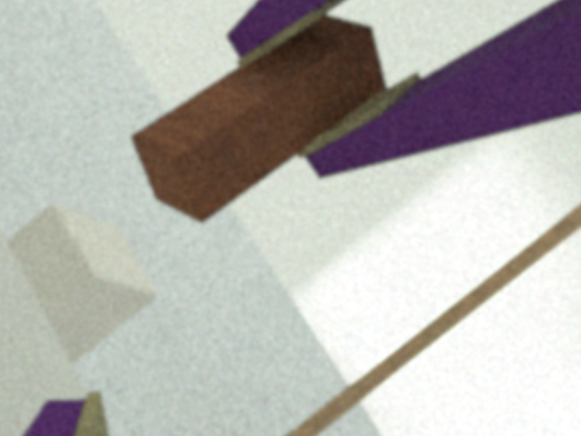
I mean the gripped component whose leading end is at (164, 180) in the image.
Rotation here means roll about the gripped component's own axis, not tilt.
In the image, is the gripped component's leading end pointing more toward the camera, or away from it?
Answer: Toward
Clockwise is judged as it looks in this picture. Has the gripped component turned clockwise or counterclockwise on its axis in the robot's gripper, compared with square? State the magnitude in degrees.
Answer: 31° clockwise
